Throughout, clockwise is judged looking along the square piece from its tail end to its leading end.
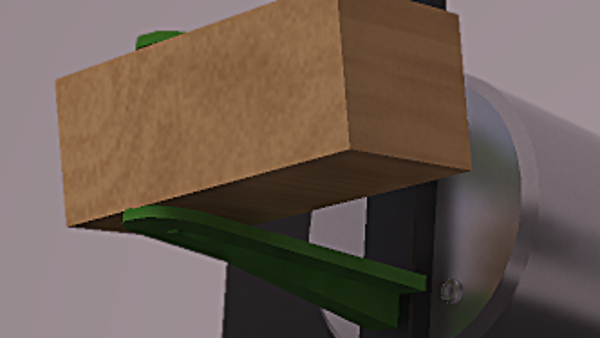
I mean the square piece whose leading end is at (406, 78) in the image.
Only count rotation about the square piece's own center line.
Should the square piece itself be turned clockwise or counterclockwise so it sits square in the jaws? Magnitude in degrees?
counterclockwise, 8°
